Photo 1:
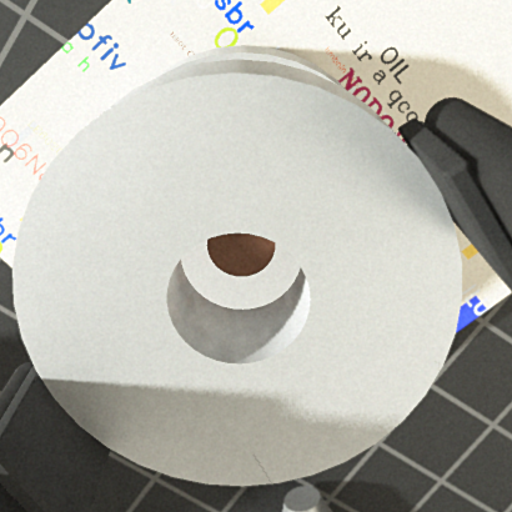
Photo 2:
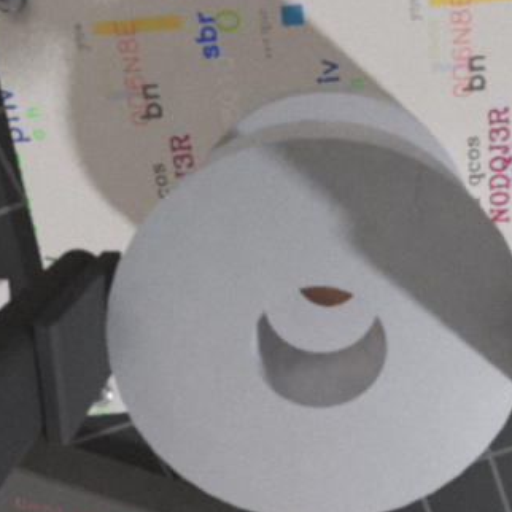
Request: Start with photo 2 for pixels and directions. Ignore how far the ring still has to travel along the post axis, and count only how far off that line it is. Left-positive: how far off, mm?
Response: 0.9 mm
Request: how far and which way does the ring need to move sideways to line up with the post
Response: 0.9 mm right
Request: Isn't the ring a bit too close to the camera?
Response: No
